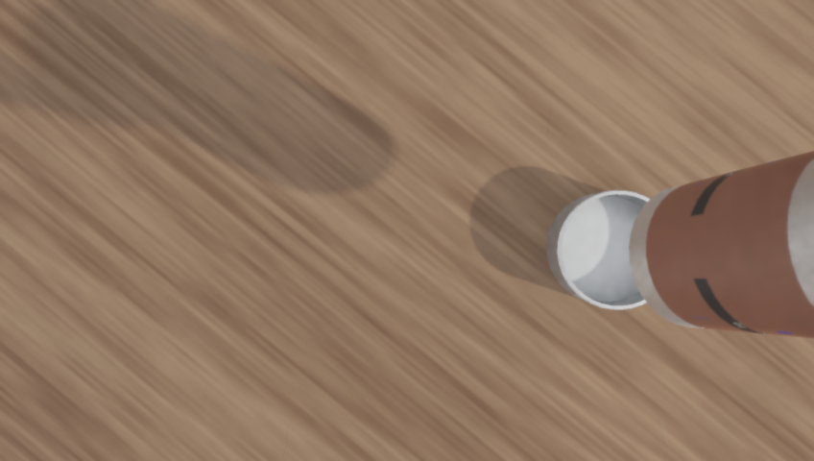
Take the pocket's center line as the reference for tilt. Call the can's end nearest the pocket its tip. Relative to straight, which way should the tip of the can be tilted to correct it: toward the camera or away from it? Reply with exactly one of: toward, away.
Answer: away

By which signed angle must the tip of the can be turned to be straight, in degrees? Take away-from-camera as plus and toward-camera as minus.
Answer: +16°

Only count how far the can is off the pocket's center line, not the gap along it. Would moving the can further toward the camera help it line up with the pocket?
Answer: Yes

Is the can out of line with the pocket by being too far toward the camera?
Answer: No

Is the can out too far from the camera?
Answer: Yes

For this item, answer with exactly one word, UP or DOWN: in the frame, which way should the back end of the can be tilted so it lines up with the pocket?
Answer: DOWN

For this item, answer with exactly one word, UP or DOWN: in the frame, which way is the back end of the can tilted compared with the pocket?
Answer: UP

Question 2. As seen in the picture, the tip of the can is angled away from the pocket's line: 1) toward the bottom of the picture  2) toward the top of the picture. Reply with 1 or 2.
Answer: 1
